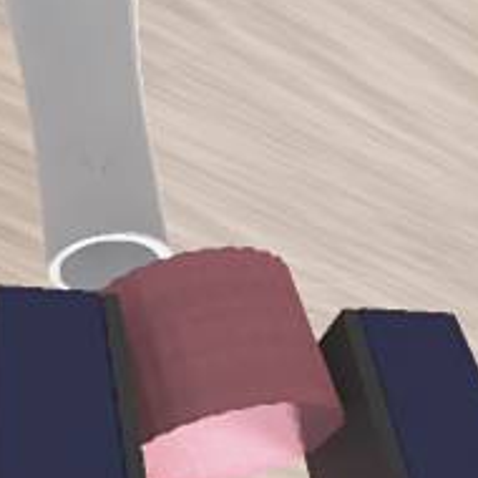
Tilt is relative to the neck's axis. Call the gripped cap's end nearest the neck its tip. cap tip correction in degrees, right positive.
7
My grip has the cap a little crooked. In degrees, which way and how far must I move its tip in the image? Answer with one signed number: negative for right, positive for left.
-7°
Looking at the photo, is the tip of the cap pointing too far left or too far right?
It's pointing too far left.
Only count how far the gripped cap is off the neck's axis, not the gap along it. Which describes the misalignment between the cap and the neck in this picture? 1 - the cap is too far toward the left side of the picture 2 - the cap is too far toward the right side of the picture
2
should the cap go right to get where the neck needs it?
no
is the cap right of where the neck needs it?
yes
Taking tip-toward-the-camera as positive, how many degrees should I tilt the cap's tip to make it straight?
-8 degrees
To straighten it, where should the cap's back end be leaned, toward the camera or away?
It should be leaned toward the camera.
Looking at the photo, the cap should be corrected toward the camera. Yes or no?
No
